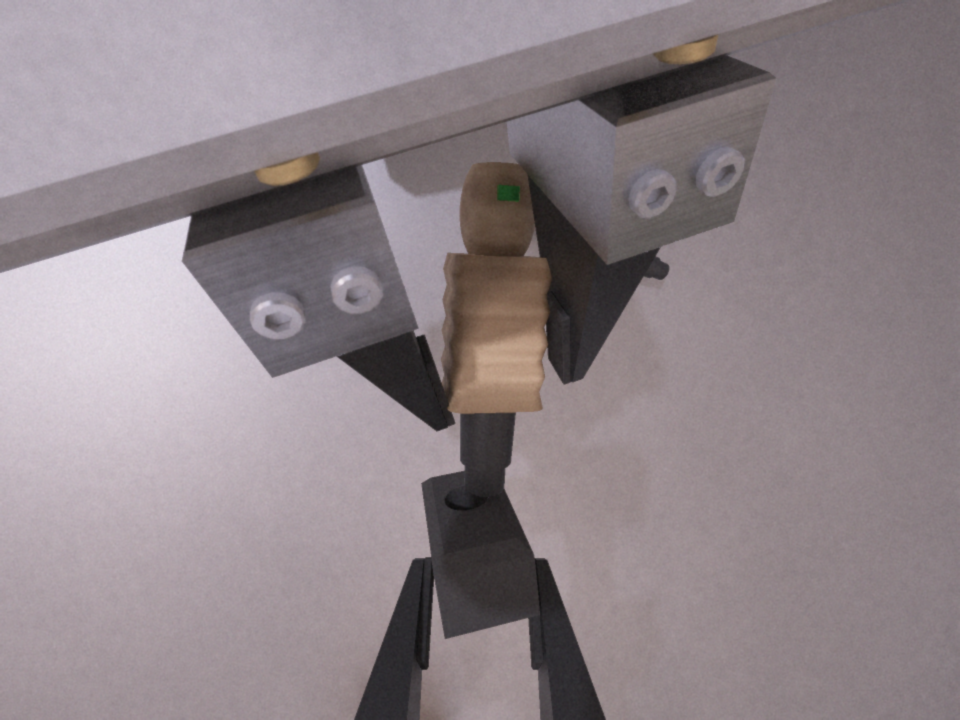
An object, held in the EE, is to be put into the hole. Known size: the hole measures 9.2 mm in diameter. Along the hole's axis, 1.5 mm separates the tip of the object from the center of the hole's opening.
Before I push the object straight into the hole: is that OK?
No. Tilt the object's back end 9 degrees left and 3 degrees toward the camera, pivoting on its tip. Shift the object 4.0 mm left. Then slide it straight in.
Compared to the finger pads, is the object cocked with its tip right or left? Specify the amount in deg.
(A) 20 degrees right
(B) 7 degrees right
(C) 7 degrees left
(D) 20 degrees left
D
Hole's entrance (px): [466, 496]
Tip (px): [484, 486]
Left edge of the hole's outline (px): [444, 499]
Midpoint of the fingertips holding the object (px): [503, 390]
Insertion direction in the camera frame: [0.11, 0.95, 0.29]
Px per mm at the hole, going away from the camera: 2.7
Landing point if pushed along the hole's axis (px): [485, 493]
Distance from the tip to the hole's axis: 4.0 mm
